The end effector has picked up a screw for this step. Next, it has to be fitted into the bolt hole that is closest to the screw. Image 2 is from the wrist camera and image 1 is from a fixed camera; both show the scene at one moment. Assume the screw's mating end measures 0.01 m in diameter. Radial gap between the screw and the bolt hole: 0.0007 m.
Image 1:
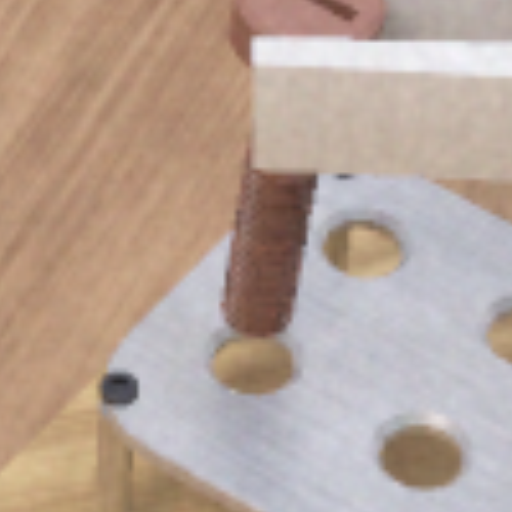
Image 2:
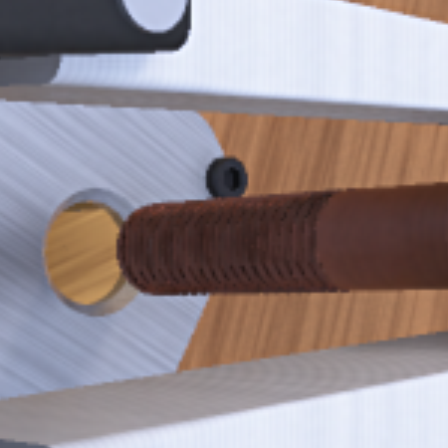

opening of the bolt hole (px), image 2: (98, 252)
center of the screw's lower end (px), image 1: (256, 313)
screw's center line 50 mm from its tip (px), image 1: (302, 45)
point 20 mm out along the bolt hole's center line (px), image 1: (264, 256)
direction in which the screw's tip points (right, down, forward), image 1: [-0.15, 0.68, 0.72]
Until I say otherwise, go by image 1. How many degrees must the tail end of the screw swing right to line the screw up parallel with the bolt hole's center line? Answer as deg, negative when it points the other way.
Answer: -3
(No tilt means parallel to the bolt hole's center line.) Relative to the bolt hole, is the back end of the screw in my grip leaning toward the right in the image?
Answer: Yes
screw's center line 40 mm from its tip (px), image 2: (427, 236)
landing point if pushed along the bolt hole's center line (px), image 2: (100, 252)
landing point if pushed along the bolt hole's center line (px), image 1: (252, 356)
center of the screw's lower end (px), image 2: (153, 249)
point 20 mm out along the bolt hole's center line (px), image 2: (224, 245)
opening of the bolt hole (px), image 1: (254, 357)
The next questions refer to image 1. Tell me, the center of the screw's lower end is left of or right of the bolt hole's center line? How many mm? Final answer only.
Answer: left, 0.3 mm
